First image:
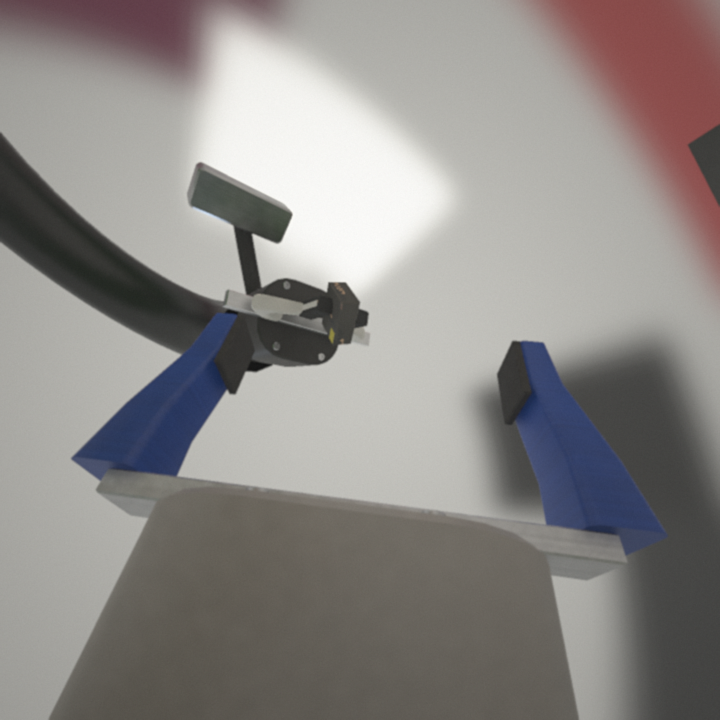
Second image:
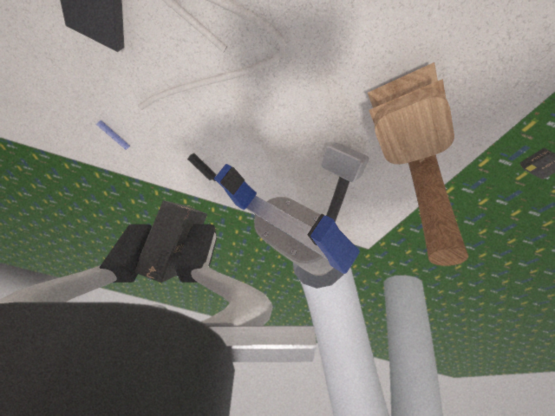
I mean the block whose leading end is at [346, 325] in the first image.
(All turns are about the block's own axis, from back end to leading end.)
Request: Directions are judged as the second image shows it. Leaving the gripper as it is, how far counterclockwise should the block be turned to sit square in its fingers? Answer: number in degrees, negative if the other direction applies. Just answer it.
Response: 20.5

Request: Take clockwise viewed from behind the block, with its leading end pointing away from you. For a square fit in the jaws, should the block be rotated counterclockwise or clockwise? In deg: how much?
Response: counterclockwise, 20.5°

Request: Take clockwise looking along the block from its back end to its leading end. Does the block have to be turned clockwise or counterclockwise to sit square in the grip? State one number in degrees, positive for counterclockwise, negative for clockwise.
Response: 20.5

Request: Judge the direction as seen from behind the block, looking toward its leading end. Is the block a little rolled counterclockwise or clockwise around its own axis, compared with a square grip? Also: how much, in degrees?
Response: clockwise, 20.5°
